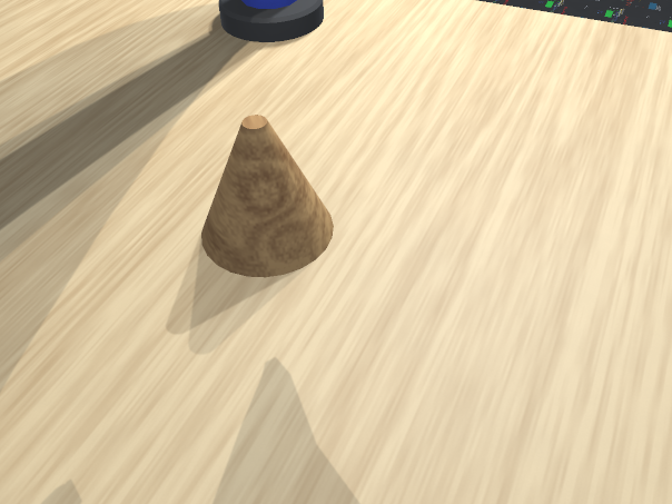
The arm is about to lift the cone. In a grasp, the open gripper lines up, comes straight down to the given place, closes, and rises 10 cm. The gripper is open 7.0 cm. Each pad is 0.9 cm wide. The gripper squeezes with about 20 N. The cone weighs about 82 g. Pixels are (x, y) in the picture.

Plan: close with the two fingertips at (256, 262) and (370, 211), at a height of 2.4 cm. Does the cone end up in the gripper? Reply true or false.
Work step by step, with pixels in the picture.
Way in: clear.
Between the pads: nothing. They close 1.1 cm to the side of it.
Answer: false
